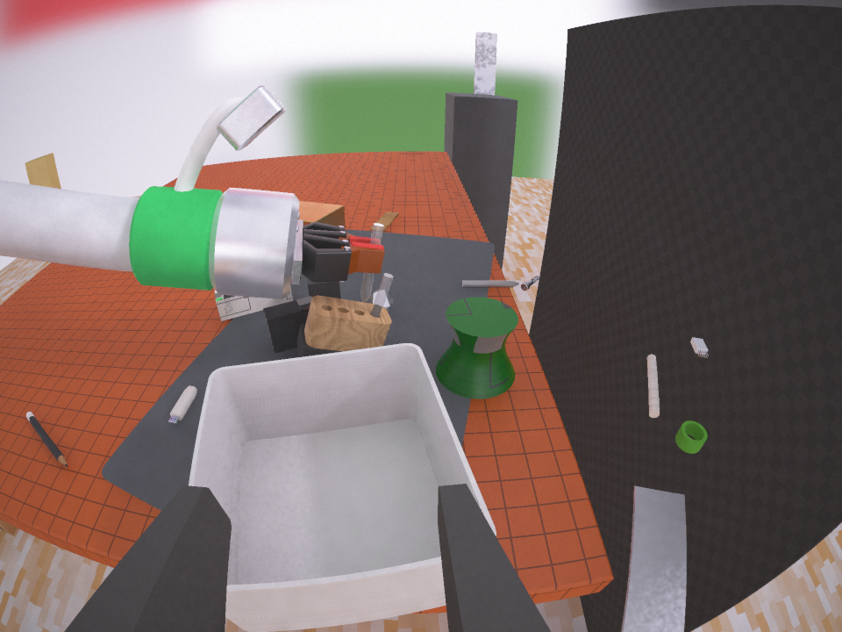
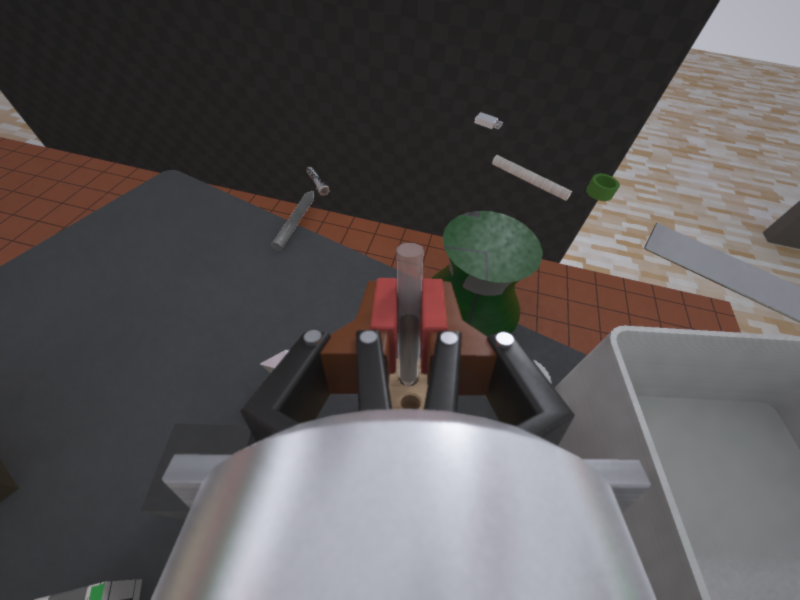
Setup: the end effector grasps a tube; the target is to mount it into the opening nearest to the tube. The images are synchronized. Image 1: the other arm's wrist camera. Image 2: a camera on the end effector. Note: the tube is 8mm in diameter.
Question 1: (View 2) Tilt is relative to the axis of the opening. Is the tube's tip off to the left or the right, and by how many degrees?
The right, 2.2°
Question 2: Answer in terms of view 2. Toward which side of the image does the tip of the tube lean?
Right
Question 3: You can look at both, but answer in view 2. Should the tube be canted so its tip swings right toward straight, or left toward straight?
Left
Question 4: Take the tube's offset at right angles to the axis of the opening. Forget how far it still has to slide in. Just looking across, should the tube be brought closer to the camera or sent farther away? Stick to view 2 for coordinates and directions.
closer
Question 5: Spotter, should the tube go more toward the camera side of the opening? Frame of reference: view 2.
Yes
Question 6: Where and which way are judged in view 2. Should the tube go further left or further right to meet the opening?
right
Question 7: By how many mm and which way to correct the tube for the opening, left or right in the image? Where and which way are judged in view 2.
1.6 mm right
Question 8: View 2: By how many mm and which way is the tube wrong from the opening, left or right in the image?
1.6 mm left
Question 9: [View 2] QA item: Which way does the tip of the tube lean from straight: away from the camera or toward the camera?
The tip leans 6.5° away from the camera.
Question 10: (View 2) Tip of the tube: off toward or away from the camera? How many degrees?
Away, 6.5°
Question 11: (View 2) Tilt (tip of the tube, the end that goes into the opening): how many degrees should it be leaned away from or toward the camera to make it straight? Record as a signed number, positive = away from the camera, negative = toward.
-6.5°
